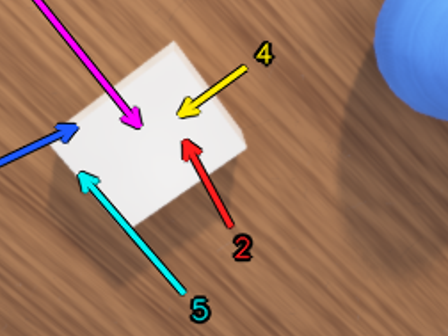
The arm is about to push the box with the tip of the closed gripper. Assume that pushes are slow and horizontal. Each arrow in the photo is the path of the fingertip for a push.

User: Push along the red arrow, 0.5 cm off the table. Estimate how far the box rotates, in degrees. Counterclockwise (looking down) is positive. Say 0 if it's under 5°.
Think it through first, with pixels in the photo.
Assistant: The push goes from [230, 225] to [185, 142].
In the photo, it goes mostly up.
The center of mass is at [149, 137]. Projected to the push's height, it's at [150, 131].
The push's line passes right of the center of mass.
Pushing up, right of the center of mass, turns it counterclockwise.
Answer: 12
